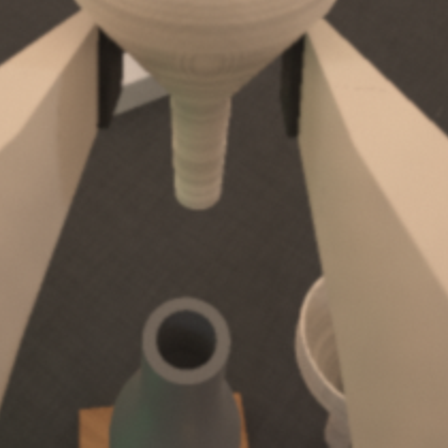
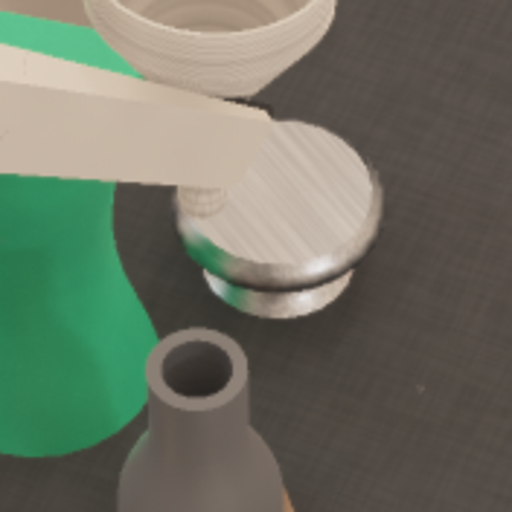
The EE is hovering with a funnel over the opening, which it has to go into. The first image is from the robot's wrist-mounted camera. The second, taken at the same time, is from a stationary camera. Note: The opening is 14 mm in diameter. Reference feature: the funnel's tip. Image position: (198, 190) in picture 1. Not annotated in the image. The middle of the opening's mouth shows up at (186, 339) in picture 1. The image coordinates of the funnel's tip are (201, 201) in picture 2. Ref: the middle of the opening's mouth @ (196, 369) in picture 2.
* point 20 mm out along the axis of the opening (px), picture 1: (192, 289)
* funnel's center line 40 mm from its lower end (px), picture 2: (207, 42)
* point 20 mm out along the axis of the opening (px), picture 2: (195, 307)
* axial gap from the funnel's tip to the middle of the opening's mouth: 50.1 mm
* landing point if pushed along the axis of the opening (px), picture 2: (206, 363)
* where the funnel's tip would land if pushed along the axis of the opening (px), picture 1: (182, 330)
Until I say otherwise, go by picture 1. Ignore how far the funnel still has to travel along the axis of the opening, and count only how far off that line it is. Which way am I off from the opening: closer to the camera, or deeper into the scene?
Deeper into the scene.
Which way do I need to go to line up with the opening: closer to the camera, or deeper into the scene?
Closer to the camera.
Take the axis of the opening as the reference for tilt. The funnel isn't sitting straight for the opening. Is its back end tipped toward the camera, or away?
Away
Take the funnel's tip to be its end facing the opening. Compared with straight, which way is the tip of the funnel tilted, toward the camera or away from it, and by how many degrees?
Toward the camera, 3°
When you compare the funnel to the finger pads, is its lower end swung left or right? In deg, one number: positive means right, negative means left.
0
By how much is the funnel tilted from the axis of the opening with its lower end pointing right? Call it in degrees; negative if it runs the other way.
3
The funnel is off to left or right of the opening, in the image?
Left
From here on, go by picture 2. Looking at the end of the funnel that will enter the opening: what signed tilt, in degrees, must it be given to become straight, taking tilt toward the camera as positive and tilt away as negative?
-3°
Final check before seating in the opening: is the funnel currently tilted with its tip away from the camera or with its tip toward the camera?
It is tilted with its tip 3° toward the camera.
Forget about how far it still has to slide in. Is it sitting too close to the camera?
No
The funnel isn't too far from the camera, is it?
Yes, it is.
